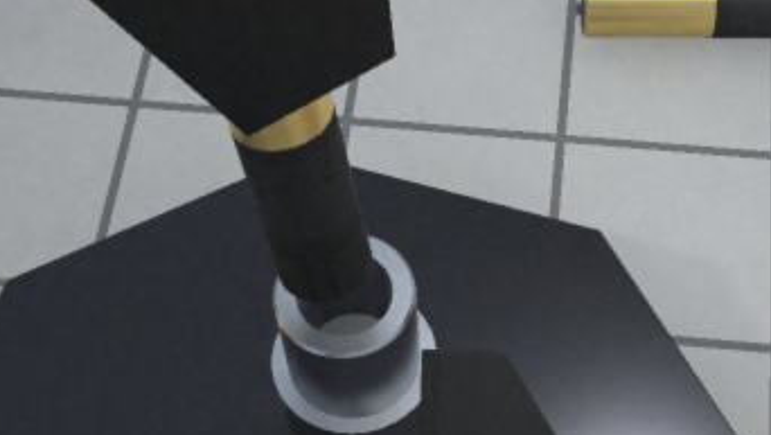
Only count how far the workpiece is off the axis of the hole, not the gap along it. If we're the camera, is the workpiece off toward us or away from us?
toward us
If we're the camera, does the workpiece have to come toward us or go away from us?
away from us
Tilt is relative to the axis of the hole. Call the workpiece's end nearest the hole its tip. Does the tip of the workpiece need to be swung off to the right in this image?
No.
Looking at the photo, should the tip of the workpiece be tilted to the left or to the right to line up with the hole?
To the left.
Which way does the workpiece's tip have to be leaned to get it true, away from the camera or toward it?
Away
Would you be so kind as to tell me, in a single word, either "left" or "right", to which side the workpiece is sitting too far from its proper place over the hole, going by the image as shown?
left
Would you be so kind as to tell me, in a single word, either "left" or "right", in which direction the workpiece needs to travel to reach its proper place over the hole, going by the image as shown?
right
